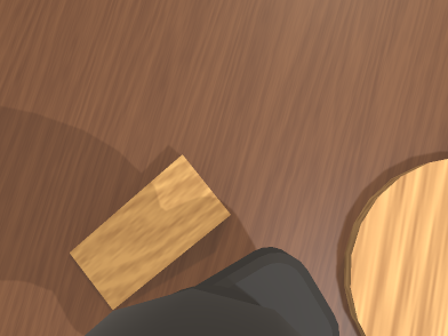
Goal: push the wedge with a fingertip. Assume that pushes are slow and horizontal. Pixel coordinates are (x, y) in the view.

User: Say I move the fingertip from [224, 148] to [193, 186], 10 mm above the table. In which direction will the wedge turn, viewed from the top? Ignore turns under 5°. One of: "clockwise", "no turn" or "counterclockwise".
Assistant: no turn
